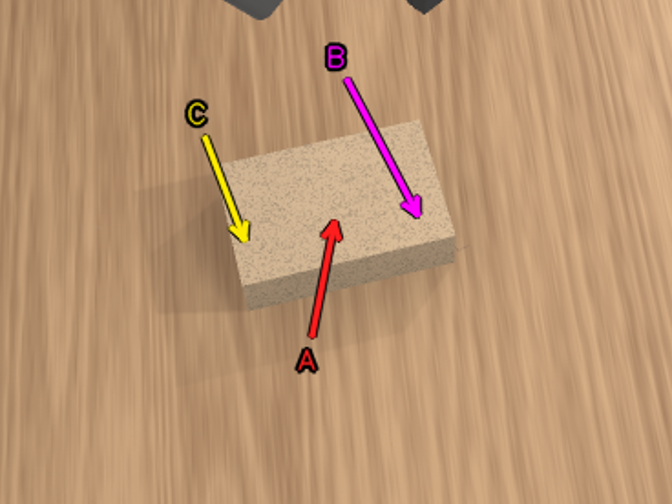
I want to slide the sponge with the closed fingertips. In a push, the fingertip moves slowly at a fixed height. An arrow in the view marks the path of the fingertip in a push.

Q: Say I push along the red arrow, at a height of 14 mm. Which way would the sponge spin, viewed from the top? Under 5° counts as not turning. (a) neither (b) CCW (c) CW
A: a

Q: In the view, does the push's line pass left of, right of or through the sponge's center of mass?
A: Through it

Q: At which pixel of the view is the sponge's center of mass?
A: (335, 214)

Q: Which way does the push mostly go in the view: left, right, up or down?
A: up
